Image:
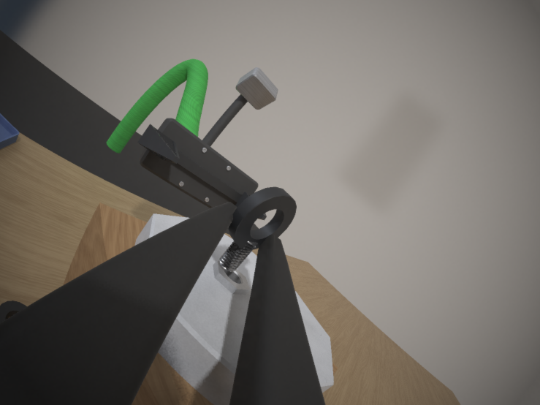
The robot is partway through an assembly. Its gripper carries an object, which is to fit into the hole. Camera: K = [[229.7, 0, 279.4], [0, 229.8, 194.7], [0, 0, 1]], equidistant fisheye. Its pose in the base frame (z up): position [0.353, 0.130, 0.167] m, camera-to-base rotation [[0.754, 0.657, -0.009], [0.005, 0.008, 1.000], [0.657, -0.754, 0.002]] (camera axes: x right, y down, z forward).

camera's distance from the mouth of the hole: 11.6 cm
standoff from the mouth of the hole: 0.0020 m
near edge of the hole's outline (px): [230, 278]
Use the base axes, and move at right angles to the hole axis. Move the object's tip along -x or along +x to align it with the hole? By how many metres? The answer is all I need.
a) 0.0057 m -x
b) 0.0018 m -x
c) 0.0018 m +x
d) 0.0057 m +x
d
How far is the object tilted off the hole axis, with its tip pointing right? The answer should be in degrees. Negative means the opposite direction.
1
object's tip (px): [227, 264]
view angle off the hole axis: 68°
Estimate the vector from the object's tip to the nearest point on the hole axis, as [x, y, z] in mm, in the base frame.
[5.7, -0.2, 0.0]
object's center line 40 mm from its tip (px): [278, 203]
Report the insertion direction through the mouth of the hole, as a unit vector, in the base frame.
[0.00, 0.00, -1.00]
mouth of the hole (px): [233, 275]
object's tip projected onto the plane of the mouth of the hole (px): [224, 267]
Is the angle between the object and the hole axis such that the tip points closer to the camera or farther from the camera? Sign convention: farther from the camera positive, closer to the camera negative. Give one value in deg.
10
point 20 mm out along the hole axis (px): [259, 246]
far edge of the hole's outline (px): [235, 272]
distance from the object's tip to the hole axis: 0.0057 m
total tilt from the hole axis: 10°
